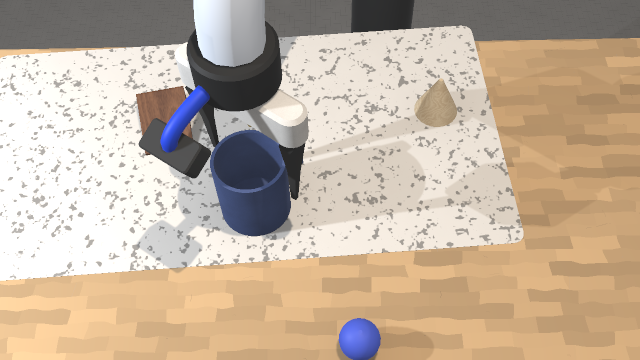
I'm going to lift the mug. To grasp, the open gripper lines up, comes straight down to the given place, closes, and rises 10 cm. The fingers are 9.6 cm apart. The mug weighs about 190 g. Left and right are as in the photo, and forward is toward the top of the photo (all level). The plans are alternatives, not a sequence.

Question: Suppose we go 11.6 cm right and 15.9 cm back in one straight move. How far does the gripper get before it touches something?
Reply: About 1.3 cm

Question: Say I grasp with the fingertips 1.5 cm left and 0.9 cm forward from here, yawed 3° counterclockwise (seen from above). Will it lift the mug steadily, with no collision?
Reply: No

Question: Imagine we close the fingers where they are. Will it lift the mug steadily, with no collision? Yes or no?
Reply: Yes

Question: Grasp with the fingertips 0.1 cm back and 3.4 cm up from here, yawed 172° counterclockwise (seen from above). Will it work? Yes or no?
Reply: No

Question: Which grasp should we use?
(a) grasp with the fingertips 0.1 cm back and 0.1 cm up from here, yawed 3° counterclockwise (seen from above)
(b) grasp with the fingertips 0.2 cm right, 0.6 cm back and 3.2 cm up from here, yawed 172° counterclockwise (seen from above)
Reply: (a)

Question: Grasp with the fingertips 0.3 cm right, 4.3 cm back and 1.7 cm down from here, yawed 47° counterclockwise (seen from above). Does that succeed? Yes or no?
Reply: No

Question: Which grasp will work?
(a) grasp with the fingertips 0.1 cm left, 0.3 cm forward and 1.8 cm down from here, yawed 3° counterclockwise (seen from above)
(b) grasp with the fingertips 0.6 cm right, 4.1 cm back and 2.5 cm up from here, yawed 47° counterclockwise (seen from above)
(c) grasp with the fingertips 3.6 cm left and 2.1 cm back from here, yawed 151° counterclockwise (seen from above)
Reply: (a)

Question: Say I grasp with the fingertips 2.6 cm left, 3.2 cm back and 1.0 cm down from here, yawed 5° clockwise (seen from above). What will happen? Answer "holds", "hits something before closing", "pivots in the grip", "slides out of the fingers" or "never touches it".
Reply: slides out of the fingers

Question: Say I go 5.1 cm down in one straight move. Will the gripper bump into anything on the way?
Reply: No

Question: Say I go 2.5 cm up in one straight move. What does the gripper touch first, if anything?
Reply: Nothing
